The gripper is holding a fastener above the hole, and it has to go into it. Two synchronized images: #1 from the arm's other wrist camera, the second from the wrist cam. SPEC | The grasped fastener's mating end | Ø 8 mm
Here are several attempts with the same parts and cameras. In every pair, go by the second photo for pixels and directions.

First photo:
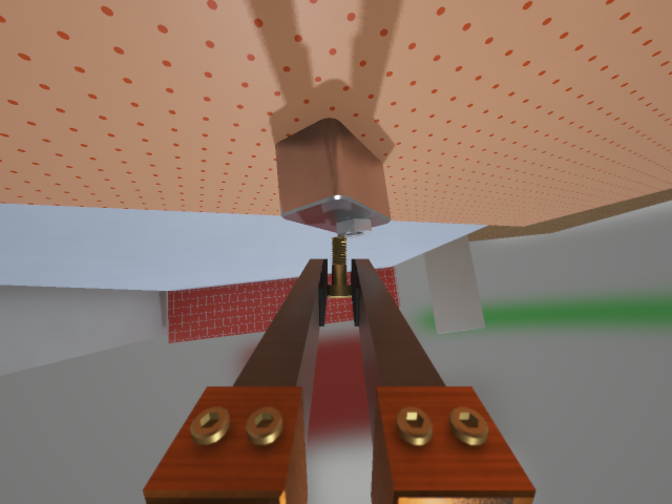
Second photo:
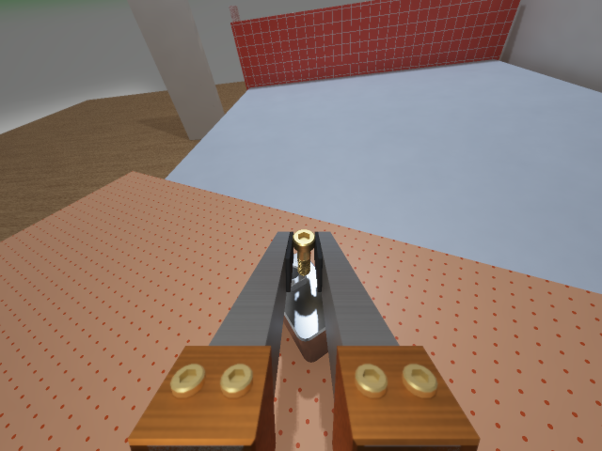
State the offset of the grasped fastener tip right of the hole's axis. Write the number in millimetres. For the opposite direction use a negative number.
7.7
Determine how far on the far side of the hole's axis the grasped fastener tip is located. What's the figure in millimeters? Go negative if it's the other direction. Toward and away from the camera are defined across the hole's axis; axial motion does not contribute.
-1.7

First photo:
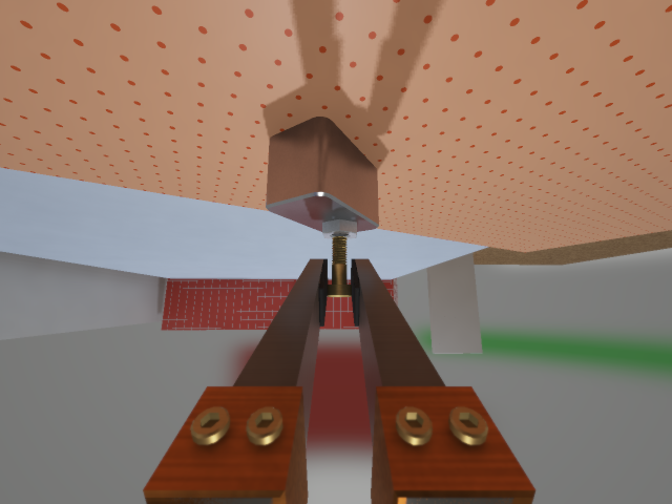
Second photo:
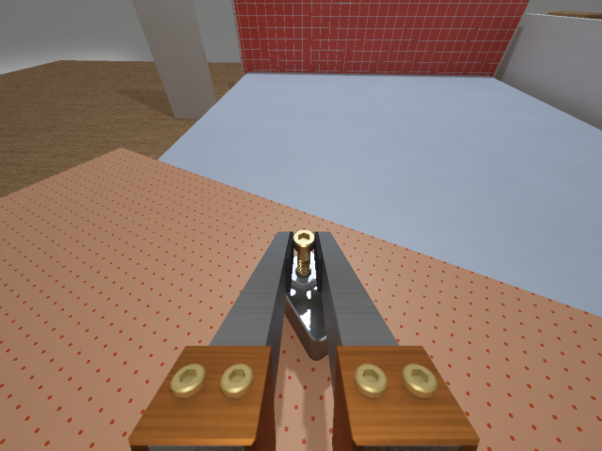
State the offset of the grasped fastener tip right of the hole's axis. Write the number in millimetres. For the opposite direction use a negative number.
0.2
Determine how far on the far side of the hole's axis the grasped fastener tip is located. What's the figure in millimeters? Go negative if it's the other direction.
0.1

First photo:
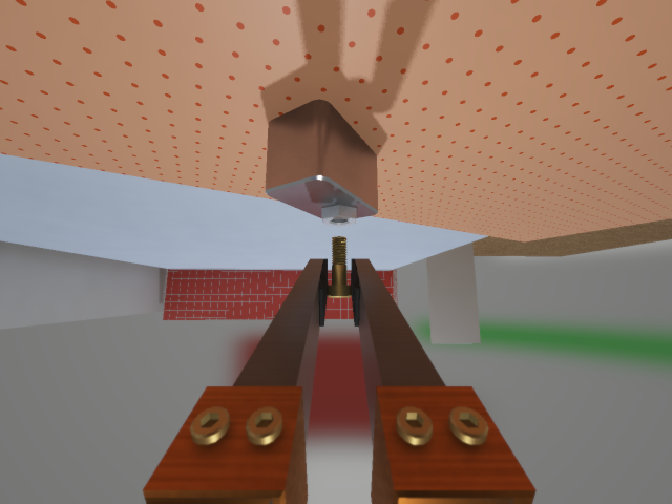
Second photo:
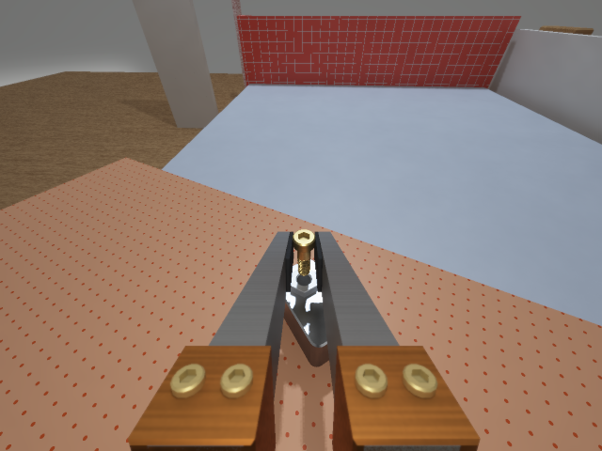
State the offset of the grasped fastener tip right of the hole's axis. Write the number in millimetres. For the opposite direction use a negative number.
0.0
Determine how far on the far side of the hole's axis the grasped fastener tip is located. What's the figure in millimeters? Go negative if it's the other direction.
0.0

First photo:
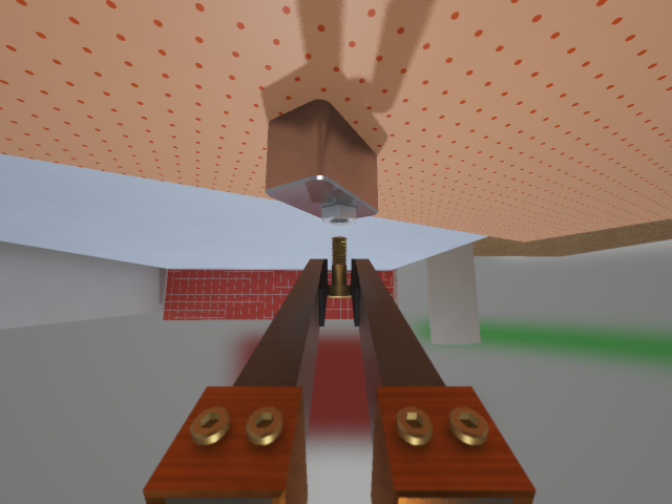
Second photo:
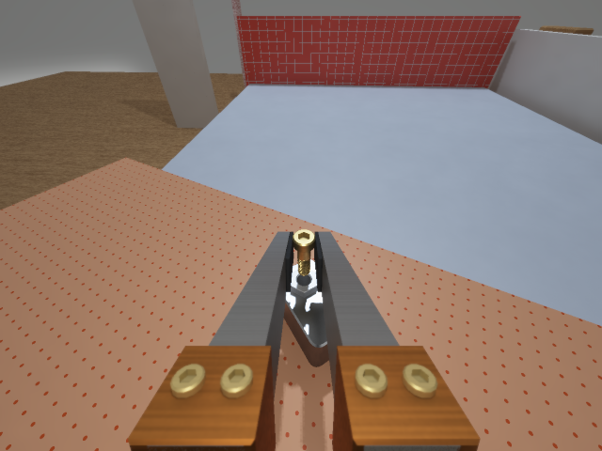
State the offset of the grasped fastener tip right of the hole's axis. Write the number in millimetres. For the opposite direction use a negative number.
0.0
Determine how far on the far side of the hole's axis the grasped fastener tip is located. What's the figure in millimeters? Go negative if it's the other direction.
0.0
